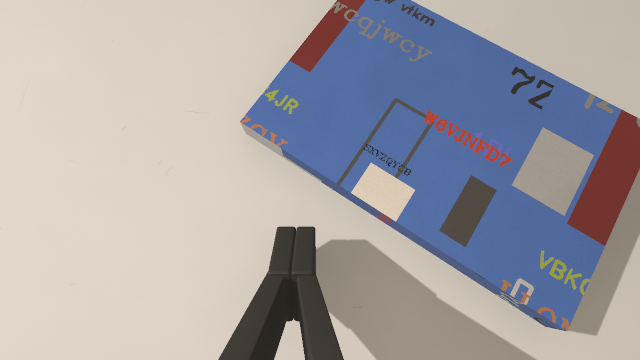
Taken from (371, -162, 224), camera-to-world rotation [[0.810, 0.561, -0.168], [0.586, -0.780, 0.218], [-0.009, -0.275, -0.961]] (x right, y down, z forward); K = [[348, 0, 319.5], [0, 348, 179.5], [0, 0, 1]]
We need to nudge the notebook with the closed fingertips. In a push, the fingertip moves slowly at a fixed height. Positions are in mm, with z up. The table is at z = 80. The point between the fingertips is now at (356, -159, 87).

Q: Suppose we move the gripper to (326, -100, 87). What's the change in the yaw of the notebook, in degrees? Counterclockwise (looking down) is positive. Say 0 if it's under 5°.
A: -24

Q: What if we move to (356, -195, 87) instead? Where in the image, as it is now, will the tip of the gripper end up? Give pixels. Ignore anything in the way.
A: (237, 331)

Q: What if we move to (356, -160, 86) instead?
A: (295, 251)
